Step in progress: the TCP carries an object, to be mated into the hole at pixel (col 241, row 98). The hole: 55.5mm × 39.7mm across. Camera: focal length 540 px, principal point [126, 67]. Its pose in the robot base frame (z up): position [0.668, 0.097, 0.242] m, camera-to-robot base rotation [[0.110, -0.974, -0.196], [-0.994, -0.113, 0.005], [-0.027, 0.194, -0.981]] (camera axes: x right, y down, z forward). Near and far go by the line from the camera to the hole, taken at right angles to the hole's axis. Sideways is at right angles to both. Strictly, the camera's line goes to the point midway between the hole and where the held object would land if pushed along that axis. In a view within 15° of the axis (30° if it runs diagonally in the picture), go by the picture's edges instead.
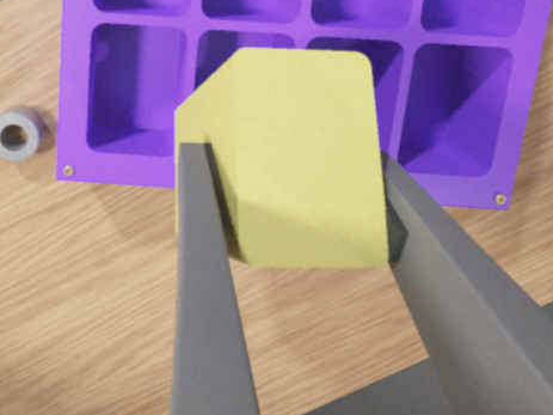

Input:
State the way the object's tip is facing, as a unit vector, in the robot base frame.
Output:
[-0.44, 0.07, -0.90]

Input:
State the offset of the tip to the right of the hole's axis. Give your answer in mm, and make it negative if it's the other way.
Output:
-21

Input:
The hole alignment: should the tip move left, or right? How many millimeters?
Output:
Right, 21 mm

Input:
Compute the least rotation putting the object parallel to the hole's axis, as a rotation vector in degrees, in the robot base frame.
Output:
[-4, -26, 0]

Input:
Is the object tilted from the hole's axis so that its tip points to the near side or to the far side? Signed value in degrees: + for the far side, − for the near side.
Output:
+20

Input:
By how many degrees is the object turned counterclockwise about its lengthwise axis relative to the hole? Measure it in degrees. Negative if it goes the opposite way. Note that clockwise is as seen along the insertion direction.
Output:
+2

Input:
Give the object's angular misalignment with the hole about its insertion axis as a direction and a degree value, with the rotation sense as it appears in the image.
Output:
anticlockwise 2 deg

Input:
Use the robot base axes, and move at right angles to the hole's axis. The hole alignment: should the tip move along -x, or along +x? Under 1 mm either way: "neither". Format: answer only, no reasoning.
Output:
+x

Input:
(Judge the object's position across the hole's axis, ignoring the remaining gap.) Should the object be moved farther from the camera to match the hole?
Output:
No

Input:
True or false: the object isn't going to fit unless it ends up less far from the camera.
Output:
True

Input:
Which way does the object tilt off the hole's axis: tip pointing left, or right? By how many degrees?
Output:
Left, 18°

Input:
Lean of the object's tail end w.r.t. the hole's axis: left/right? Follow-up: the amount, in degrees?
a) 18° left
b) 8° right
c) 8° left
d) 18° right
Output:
d
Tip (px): [221, 172]
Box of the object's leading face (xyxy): [174, 104, 269, 243]
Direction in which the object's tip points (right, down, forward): [-0.09, 0.24, 0.97]
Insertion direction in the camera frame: [0.03, -0.19, 0.98]
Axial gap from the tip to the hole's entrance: 23 mm
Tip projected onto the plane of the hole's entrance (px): [213, 151]
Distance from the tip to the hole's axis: 26 mm
